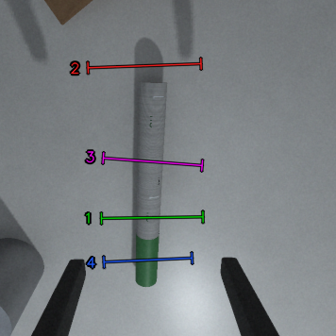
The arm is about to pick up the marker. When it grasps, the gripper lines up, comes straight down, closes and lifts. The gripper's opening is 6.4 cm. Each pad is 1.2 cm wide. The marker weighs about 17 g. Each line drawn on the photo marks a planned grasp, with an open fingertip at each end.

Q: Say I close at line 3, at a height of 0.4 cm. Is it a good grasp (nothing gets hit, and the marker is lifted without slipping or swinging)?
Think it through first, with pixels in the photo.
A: Open fingertips: [103, 158] and [202, 165]
Way in: clear.
The fingers overlap it by 1.2 cm from their tips.
Width at the pads: 1.5 cm
Once gripped, the pads press on it head-on.
Weight: about 17 g
Center of mass: [149, 194], 2.2 cm horizontally from the middle of where it's gripped
The pads can hold that.
Answer: Yes
